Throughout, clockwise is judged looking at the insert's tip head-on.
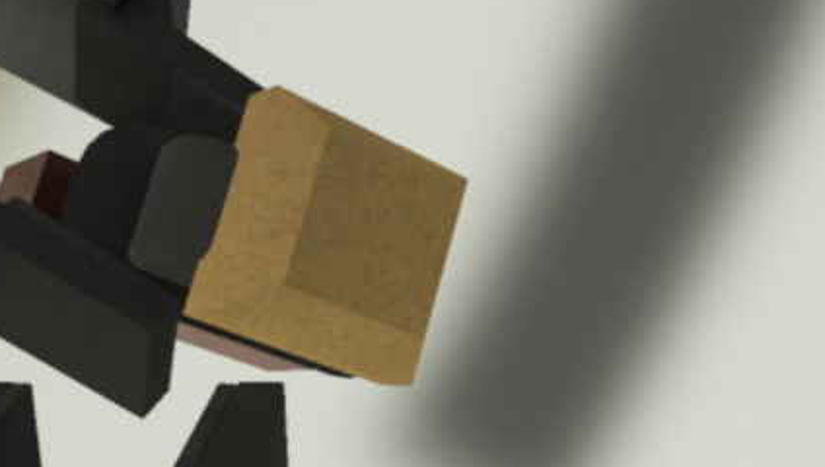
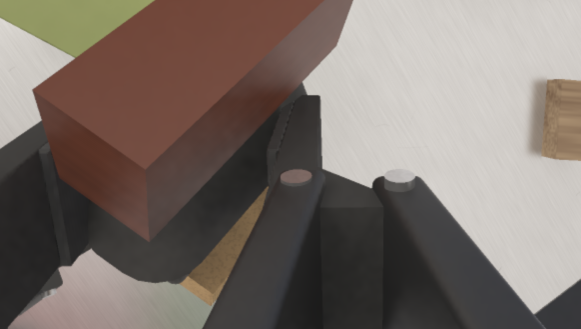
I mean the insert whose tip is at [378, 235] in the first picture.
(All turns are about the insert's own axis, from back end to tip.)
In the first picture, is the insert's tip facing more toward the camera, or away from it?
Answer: Toward
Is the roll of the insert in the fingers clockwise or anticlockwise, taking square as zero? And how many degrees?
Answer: Anticlockwise, 31.6 degrees
